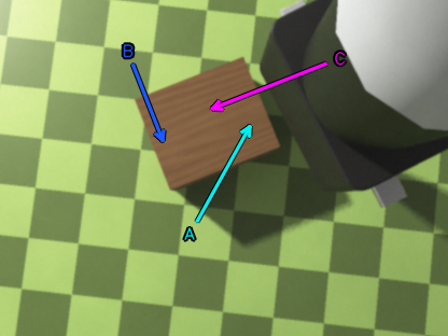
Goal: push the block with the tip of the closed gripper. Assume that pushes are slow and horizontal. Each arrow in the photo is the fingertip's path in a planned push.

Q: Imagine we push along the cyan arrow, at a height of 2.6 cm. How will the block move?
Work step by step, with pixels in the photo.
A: The push goes from (197, 220) to (249, 126).
In the photo, it goes mostly up.
The center of mass is at (207, 127).
The push's line passes right of the center of mass.
Pushing up, right of the center of mass, turns it counterclockwise.
Answer: It slides, and turns counterclockwise by about 25° (seen from above).
